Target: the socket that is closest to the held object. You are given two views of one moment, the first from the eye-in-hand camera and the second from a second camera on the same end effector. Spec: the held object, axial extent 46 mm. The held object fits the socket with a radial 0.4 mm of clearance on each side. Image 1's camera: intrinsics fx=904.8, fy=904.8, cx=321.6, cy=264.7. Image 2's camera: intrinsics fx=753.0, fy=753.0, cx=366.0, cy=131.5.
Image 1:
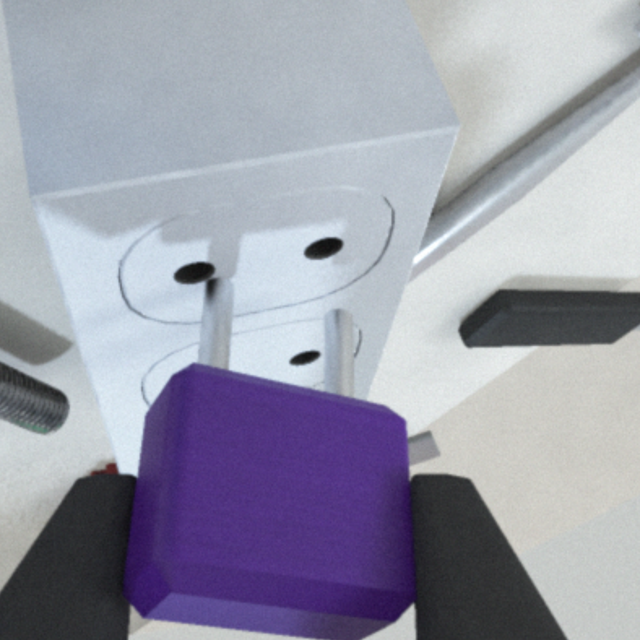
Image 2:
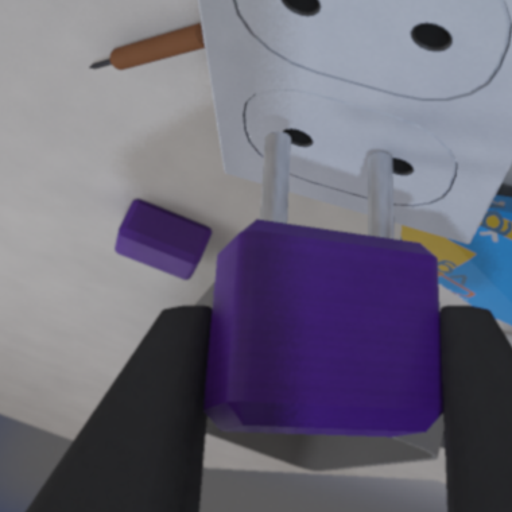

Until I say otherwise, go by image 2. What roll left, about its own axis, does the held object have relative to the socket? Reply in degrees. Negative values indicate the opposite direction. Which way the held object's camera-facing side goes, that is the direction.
-20.7

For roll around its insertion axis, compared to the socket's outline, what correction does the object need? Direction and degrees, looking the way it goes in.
Counterclockwise 20.7°
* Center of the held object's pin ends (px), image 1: (280, 299)
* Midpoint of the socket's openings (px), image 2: (347, 152)

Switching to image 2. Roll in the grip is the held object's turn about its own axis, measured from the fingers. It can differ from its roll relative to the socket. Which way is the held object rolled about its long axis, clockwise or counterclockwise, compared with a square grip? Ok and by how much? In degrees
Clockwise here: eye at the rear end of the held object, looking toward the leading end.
Clockwise, 25.0°
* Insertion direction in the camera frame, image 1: [-0.27, -0.84, 0.48]
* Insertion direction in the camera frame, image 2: [0.27, -0.81, 0.52]
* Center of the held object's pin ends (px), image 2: (330, 145)

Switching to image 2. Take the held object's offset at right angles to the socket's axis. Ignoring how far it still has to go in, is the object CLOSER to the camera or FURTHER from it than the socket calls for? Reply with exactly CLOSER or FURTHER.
CLOSER

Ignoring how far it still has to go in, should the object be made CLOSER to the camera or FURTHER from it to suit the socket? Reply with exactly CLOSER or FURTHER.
FURTHER

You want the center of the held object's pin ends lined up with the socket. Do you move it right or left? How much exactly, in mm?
Right, 3.2 mm

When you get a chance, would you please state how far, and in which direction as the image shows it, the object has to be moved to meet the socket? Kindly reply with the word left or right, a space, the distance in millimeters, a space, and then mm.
right 3.2 mm
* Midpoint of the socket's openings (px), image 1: (260, 260)
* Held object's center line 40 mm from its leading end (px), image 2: (325, 389)

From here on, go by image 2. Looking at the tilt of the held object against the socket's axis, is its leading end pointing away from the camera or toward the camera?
Toward

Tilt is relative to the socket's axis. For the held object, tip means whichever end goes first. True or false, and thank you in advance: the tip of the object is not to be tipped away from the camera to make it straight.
False
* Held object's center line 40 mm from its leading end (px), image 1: (271, 571)

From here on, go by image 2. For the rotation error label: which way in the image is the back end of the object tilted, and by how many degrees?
Right, 16.4°

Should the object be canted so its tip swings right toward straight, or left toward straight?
Right
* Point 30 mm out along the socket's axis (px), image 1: (315, 457)
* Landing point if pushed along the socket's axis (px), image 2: (336, 129)
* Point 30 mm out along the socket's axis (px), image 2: (295, 306)
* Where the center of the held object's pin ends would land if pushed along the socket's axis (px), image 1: (275, 280)

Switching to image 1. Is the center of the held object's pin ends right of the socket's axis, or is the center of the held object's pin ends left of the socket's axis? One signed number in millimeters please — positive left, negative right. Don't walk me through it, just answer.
-1.3

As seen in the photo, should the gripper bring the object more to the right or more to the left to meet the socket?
It should bring it more to the left.
